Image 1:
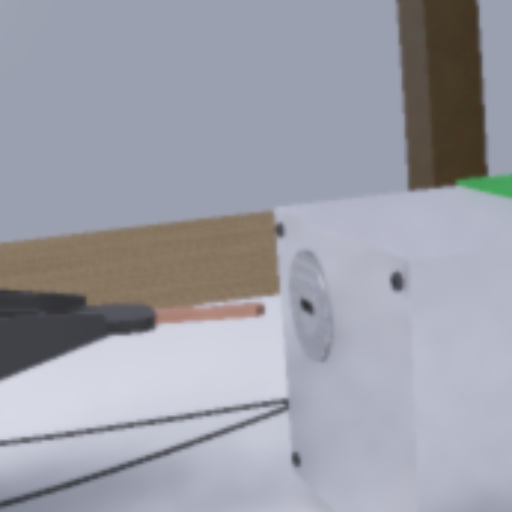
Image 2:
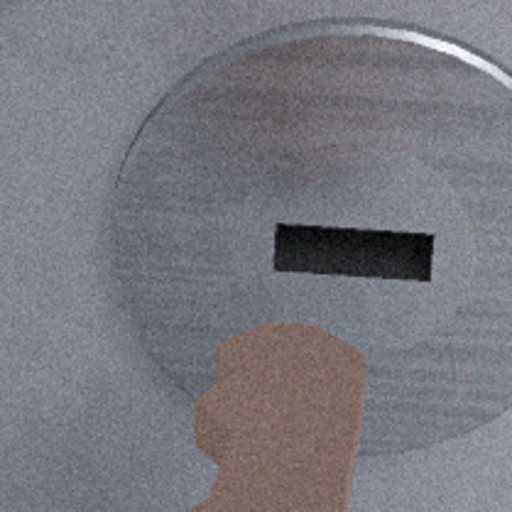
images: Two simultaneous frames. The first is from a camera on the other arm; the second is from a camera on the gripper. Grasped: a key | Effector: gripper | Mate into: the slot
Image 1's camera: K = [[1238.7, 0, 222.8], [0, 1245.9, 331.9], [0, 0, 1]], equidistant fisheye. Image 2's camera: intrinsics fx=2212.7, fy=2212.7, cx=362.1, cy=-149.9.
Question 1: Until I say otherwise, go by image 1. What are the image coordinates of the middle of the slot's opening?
[307, 306]
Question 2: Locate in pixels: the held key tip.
[263, 308]
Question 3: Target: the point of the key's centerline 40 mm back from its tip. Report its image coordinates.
[112, 319]
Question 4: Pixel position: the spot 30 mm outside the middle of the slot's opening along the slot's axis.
[197, 323]
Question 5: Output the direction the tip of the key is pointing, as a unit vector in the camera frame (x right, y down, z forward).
[0.97, -0.07, 0.21]
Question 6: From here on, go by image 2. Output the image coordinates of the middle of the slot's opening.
[353, 252]
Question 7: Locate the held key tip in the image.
[291, 344]
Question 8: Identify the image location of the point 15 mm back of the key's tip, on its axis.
[257, 494]
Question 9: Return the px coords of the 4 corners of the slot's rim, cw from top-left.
[275, 222], [434, 233], [430, 281], [272, 270]
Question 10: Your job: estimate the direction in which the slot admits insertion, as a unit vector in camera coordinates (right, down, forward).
[0.03, -0.34, 0.94]
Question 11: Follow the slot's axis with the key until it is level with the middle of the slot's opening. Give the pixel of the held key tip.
[302, 242]
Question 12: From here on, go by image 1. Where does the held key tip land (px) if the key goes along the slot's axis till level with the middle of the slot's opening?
[303, 302]
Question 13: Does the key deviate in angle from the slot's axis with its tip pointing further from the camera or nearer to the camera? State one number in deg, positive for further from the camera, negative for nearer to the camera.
-2
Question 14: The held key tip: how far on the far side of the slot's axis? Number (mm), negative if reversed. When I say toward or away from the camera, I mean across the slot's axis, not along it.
+2.9
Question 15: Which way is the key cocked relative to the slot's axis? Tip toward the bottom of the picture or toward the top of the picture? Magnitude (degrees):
Down, 4°
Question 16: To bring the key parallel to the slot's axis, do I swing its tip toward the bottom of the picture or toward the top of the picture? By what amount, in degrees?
Up, 4°
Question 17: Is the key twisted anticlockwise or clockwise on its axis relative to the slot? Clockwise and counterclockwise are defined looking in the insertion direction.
Anticlockwise
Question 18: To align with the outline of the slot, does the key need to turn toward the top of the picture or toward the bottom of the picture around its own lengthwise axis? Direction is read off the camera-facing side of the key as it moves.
Down
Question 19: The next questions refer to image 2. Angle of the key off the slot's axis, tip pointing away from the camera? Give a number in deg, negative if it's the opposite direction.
+4
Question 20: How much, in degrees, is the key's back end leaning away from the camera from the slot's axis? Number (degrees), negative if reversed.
-4
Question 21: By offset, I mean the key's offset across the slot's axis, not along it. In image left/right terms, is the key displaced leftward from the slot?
Yes
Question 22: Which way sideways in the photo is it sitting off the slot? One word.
left
